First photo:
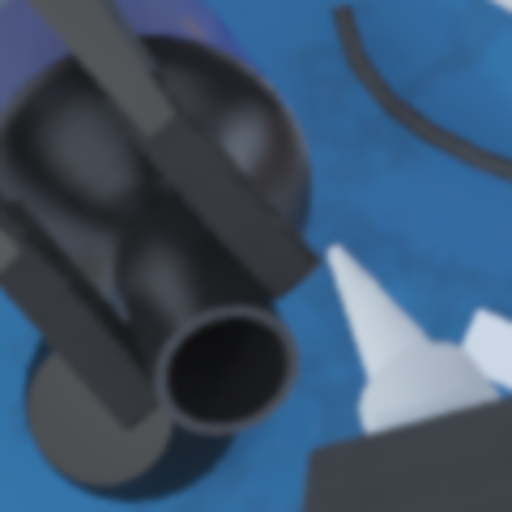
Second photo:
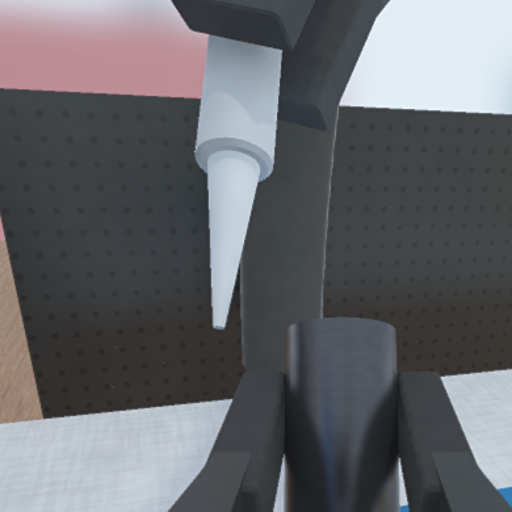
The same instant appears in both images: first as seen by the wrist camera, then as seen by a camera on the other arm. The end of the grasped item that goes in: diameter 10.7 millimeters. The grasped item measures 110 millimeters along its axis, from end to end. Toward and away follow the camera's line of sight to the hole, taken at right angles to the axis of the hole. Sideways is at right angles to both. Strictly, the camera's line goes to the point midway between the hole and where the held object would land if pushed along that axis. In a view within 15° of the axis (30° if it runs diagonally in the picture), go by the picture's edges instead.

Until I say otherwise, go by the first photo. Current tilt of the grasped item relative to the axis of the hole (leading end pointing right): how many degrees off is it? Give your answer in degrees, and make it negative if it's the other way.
+2

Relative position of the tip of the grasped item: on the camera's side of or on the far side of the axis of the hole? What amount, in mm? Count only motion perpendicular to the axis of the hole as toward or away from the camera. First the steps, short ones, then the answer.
The first photo: leading end at (335, 252), hole at (228, 371)
The second photo: leading end at (218, 327), hole at (340, 332)
Let g be the gap along the axis, d the offset away from the first photo's camera, and s the offset to the right in the first photo
s ≈ 21.9 mm
In the first photo it looks -8.8 mm out along the axis: 0.56 g + 0.83 d - 0.08 s = -8.8
In the second photo it looks 1.0 mm out along the axis: 0.97 g - 0.24 d - 0.06 s = 1.0
Solving: g = 0.2 mm, d = -8.7 mm
So: Camera's side, 8.7 mm
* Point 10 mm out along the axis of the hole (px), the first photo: (245, 407)
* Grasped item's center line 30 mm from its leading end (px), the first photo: (406, 370)
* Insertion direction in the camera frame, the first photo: [-0.33, -0.46, 0.82]
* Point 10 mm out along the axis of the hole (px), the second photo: (340, 283)
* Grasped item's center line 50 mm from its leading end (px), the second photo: (240, 103)
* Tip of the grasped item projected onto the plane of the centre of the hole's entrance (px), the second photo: (218, 328)
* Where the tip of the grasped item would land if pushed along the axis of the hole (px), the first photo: (335, 252)

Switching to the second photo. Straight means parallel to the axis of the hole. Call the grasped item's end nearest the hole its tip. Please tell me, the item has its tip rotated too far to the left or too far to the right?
Too far to the left.

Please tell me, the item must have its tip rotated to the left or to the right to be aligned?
To the right.
